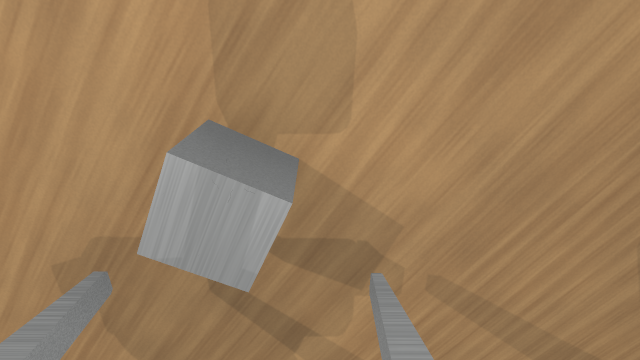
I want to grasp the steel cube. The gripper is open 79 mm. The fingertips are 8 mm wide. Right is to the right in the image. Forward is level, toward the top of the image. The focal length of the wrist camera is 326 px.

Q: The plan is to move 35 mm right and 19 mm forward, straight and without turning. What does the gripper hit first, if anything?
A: The steel cube

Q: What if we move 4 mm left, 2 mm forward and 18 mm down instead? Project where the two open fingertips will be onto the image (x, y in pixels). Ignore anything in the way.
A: (125, 239) and (350, 241)
